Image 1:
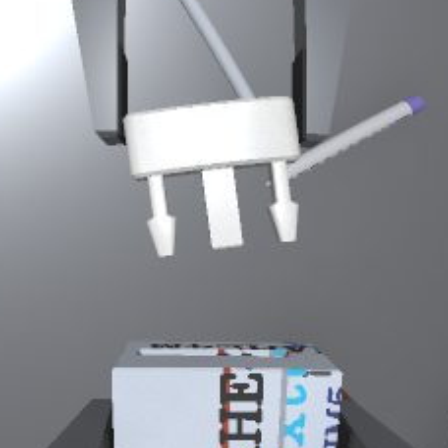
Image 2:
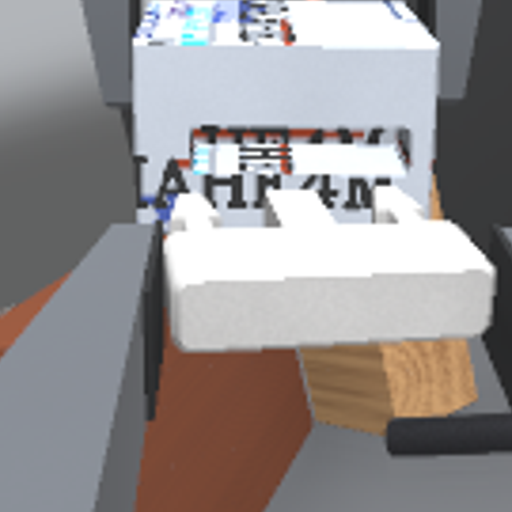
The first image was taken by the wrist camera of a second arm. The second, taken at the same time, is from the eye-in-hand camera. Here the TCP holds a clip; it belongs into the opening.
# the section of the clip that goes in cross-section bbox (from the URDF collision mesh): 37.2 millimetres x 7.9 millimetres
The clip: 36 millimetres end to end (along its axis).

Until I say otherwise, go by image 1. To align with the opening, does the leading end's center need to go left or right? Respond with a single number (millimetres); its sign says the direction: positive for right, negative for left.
-3.0

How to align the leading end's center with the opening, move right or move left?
left

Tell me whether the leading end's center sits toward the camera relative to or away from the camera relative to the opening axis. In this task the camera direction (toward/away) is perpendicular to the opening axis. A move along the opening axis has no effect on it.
away

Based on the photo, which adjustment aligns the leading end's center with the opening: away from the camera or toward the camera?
toward

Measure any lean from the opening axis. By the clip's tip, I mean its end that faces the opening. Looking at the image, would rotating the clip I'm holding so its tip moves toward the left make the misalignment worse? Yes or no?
No
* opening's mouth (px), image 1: (213, 352)
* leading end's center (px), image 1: (226, 247)
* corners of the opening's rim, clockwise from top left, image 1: (138, 348), (286, 350), (291, 356), (135, 354)
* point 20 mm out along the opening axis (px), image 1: (214, 272)
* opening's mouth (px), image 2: (300, 150)
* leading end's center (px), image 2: (288, 214)
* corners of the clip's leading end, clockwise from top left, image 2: (176, 193), (396, 185), (394, 234), (177, 243)
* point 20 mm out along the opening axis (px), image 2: (307, 185)
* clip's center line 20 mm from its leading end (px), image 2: (313, 262)
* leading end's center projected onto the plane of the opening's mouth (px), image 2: (282, 164)
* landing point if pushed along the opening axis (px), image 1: (225, 350)

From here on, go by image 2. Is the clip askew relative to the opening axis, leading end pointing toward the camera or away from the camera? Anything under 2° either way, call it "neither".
neither

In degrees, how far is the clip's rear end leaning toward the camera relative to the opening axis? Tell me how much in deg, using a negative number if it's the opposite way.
-1.3
